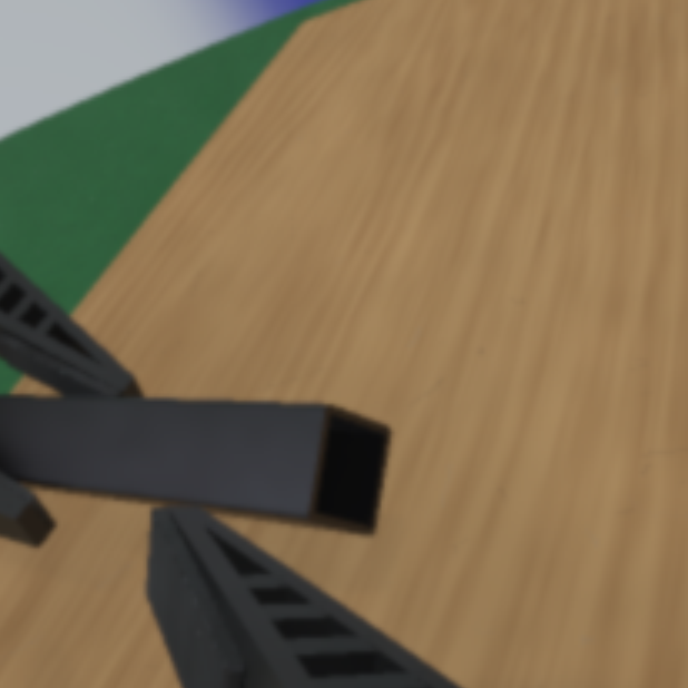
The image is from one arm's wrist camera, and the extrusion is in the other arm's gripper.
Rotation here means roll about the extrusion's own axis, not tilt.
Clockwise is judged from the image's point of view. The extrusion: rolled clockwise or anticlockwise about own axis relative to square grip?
anticlockwise
